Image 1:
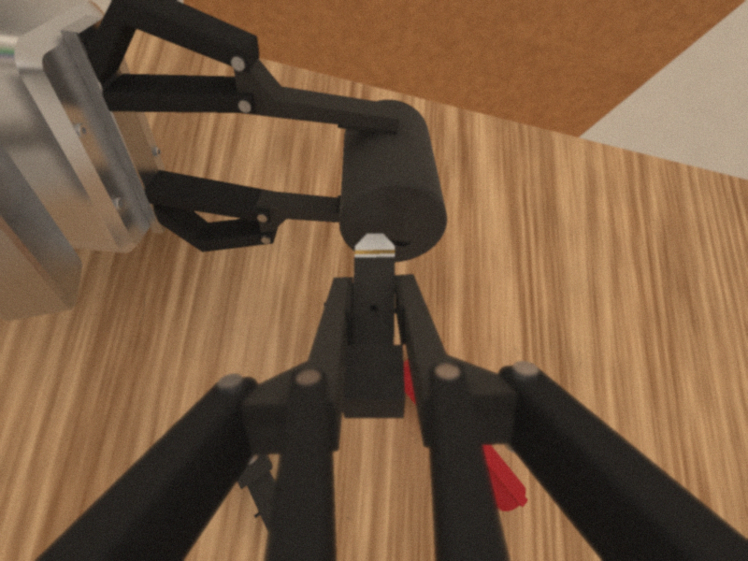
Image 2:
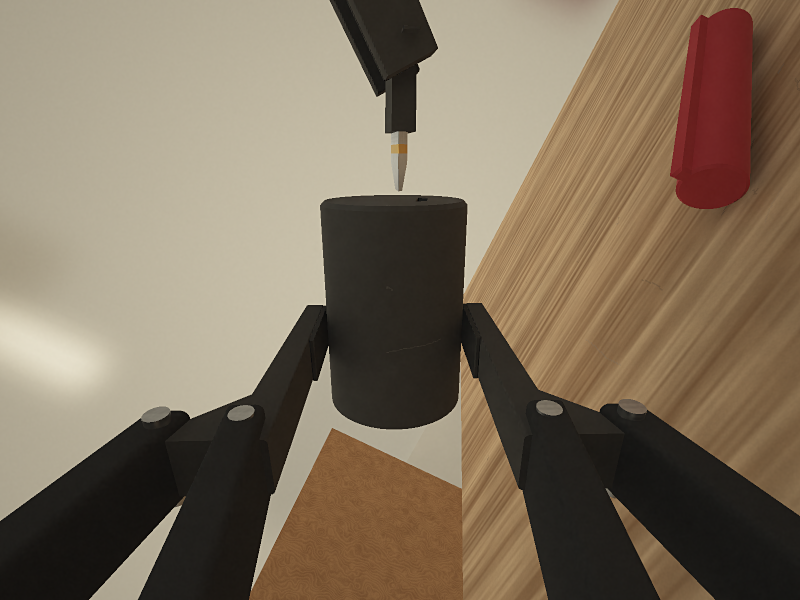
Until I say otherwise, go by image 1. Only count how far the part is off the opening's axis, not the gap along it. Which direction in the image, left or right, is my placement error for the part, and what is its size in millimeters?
Left, 6.8 mm
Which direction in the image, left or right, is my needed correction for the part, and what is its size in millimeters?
Right, 6.8 mm
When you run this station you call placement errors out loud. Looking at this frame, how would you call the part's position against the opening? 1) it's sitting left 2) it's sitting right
1
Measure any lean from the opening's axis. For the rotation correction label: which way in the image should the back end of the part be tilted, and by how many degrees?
Right, 2°
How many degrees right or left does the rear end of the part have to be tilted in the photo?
2° right.
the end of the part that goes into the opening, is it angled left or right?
right
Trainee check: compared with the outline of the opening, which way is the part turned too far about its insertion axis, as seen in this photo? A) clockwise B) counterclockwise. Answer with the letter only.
B
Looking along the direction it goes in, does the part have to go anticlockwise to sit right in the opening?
No
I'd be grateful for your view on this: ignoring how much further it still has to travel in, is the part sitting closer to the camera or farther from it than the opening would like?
closer
